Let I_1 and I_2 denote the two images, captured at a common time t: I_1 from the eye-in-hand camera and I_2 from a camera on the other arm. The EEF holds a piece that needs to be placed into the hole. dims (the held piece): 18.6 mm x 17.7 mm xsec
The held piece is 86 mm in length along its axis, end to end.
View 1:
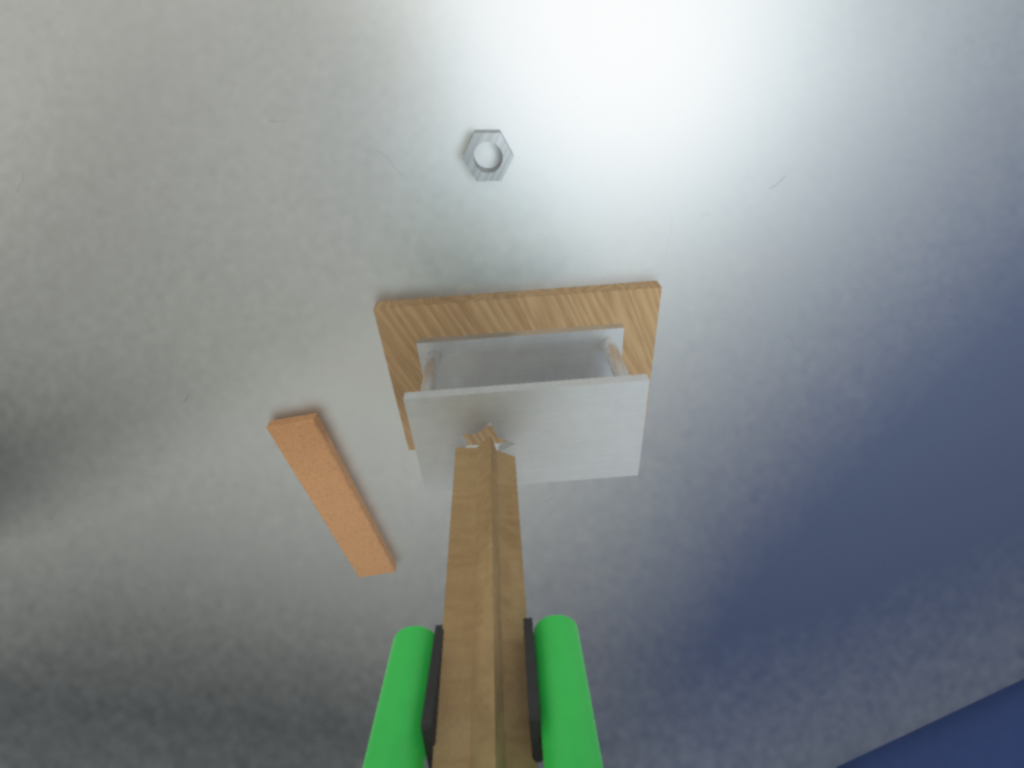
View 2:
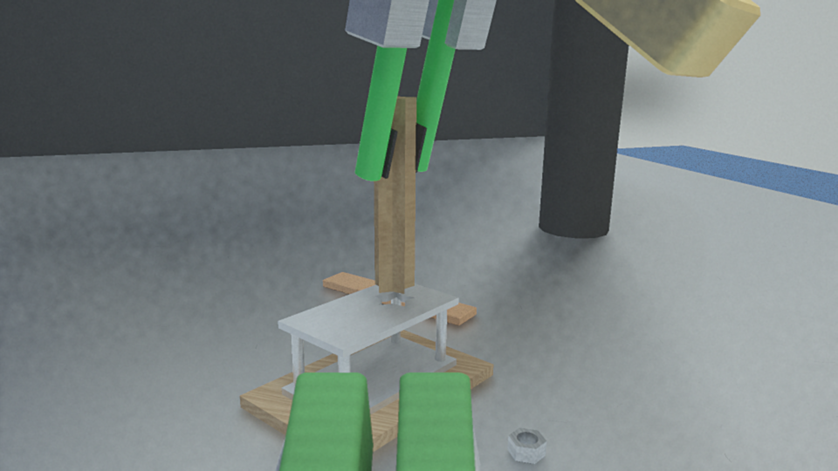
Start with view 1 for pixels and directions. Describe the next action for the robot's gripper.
It's lined up and straight, so guide it straight in.
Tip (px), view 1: x=483, y=458
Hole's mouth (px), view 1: x=483, y=446
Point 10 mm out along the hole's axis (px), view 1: x=483, y=469
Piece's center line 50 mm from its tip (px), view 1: x=482, y=620
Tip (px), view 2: x=393, y=287
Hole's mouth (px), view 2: x=393, y=298
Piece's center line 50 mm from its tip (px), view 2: x=393, y=180
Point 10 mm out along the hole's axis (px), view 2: x=393, y=278
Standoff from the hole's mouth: 6 mm
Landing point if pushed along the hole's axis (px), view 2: x=393, y=299
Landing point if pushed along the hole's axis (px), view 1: x=483, y=445
